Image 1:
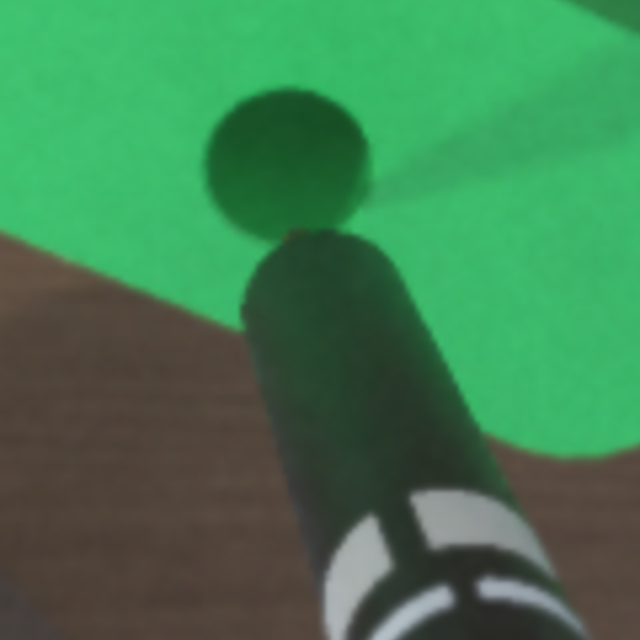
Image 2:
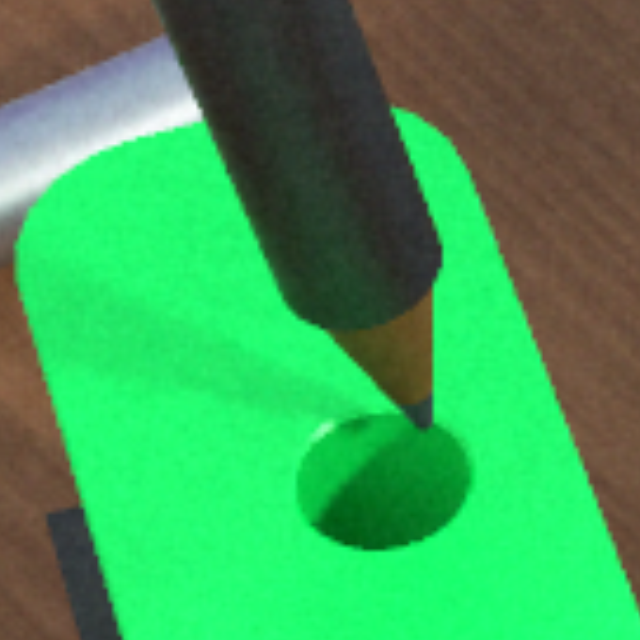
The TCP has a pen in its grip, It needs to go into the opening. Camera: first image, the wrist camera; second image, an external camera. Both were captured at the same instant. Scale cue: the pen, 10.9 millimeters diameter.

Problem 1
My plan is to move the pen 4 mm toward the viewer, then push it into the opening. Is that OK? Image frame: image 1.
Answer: Not yet. Tilt the pen's rear end 6 degrees to the left and 5 degrees away from the viewer, pivoting on its leading end. Then make that move, and slide it straight in.
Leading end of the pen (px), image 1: (294, 234)
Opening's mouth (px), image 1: (289, 169)
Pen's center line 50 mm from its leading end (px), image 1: (407, 520)
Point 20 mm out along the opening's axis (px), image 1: (295, 284)
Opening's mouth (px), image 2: (382, 476)
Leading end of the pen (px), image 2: (425, 424)
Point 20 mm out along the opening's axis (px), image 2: (345, 288)
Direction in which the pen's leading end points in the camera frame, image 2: [0.08, 0.58, 0.81]
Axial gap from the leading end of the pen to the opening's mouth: 2 mm
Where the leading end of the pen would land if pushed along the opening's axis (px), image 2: (427, 439)
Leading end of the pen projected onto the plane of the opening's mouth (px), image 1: (294, 225)
